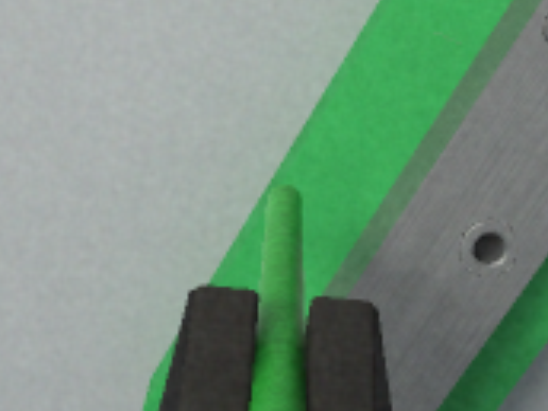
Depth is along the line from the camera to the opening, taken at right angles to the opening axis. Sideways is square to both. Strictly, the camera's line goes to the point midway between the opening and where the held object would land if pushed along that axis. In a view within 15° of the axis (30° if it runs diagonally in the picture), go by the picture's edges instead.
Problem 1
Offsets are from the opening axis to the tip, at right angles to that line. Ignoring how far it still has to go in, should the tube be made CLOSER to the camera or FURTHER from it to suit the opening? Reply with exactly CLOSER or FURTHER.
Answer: FURTHER

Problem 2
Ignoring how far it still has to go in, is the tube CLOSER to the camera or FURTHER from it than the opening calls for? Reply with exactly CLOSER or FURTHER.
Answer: CLOSER

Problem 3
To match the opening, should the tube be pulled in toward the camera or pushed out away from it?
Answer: Pushed out

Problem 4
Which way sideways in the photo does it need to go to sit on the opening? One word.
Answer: right

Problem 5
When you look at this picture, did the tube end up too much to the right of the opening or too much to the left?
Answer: left

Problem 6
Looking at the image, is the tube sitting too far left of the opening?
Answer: Yes

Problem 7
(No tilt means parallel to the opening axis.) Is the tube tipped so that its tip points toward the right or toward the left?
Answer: Its tip points toward the right.

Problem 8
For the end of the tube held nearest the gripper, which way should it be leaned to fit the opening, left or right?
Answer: right

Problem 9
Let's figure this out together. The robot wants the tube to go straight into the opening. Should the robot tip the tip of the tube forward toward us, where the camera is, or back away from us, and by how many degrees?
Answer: Back away from us, 2 degrees.

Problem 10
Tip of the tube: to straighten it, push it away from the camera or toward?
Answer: Away

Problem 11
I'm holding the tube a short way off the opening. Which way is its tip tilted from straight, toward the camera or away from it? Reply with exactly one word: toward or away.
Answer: toward
